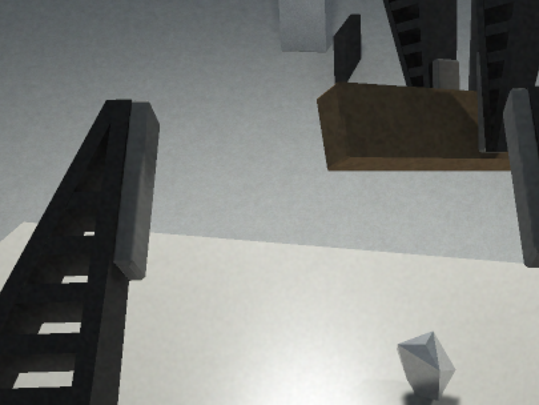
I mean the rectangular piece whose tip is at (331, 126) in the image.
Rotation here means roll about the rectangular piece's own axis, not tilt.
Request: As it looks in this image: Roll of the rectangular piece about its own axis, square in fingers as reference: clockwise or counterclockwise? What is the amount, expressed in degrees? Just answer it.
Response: Counterclockwise, 16.9°

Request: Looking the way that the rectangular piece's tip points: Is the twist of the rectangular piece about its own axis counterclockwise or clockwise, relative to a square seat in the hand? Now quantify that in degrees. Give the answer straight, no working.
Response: Clockwise, 16.9°
